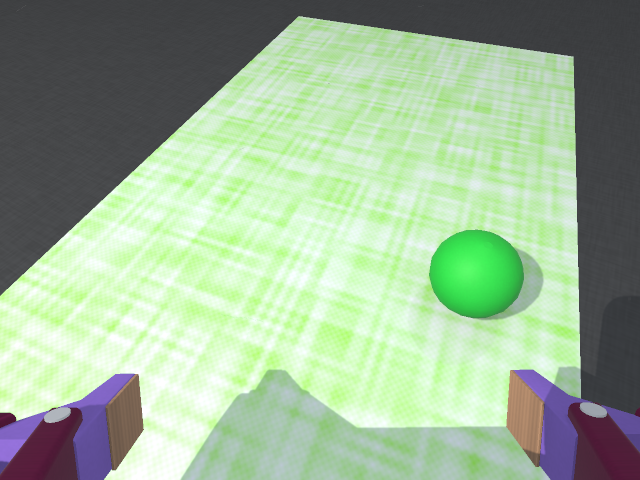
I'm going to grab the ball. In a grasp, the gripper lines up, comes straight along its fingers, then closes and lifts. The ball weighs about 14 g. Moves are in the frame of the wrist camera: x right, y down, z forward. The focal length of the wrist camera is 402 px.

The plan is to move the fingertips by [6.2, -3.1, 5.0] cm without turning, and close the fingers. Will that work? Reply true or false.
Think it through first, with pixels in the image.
Open fingertips: [358, 269] and [606, 266]
Their height above the table: 2.3 cm
Way in: clear.
The fingers overlap it by 1.2 cm from their tips.
Width at the pads: 3.2 cm
Once gripped, the pads press on it about 20° from head-on.
Weight: about 14 g
Center of mass: [474, 273]
The pads can hold that.
Answer: true

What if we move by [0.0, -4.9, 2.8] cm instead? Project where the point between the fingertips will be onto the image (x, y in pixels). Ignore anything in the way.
[323, 220]
